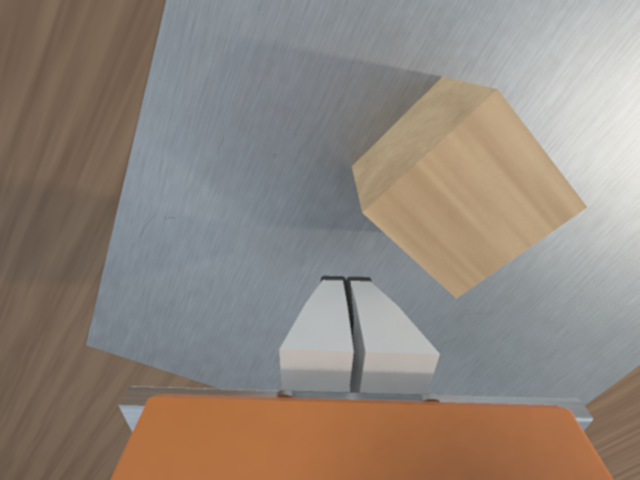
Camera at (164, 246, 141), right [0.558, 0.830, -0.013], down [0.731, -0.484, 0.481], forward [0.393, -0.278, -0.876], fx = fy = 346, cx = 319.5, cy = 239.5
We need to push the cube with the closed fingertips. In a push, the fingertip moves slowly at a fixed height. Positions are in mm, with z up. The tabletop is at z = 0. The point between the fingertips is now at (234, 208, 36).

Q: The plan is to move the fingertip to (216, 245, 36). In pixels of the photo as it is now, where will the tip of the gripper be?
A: (410, 204)

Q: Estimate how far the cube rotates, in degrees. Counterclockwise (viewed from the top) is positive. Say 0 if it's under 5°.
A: -23
